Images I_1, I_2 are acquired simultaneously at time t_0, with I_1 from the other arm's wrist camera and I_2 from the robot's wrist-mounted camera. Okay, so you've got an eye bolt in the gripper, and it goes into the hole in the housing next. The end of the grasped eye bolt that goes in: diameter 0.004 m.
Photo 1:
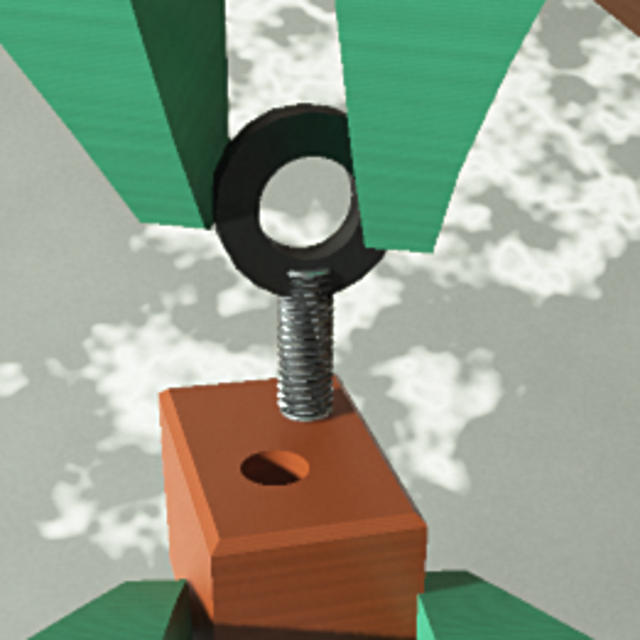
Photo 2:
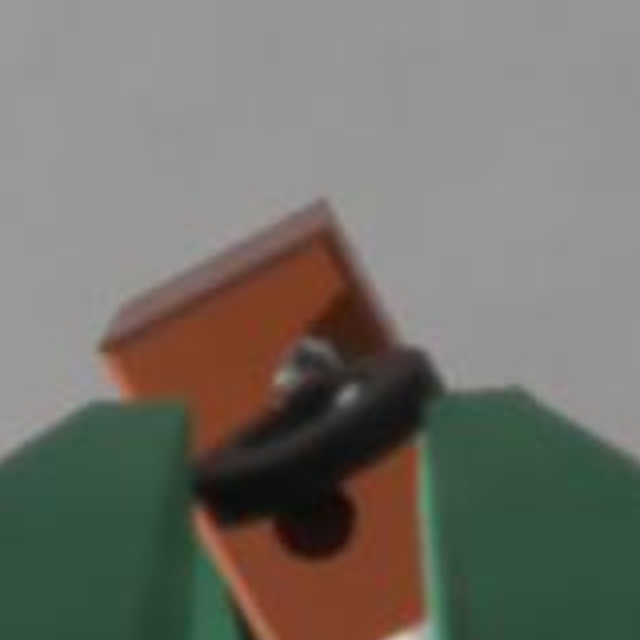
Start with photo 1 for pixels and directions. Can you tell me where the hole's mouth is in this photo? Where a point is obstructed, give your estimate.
(274,467)
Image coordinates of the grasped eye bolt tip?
(305,410)
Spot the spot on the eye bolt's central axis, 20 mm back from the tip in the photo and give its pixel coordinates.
(306,128)
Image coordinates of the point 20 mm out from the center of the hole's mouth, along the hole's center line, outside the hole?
(270,168)
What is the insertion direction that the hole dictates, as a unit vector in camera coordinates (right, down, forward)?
[-0.06, 0.82, 0.56]
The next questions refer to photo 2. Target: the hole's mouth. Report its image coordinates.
(314,520)
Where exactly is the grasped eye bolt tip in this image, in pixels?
(315,371)
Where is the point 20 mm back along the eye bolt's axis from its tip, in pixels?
(317,458)
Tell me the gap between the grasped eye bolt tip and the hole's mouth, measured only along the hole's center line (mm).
0 mm
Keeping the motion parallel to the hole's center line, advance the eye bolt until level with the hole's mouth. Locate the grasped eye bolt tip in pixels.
(315,370)
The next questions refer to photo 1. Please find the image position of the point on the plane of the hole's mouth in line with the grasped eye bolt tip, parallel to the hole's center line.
(305,411)
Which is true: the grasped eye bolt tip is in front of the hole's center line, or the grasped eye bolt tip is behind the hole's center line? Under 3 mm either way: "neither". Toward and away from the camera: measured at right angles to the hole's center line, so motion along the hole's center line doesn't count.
behind
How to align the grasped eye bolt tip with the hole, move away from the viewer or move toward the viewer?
toward
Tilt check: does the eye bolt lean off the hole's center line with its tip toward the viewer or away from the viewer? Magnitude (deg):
0°
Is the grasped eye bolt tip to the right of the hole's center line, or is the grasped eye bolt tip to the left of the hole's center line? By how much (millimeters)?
right, 2 mm
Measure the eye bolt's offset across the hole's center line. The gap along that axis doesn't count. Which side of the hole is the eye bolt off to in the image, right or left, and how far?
Right, 2 mm
